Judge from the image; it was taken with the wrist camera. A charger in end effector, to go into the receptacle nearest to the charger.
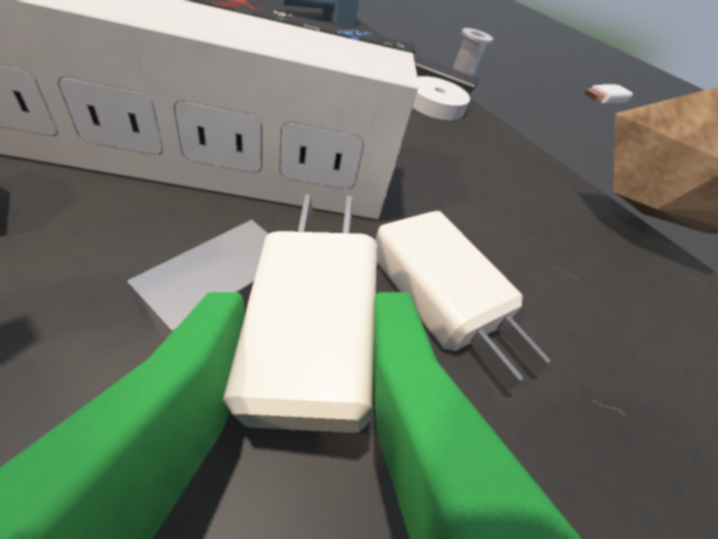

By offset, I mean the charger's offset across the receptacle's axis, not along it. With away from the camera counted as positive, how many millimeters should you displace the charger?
1 mm
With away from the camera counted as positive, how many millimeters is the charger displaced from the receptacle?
-1 mm
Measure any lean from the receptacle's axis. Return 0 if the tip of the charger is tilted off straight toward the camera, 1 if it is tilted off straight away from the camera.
0
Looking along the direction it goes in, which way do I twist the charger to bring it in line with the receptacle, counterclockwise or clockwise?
Twist it 11° clockwise.
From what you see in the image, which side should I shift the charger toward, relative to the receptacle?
The left
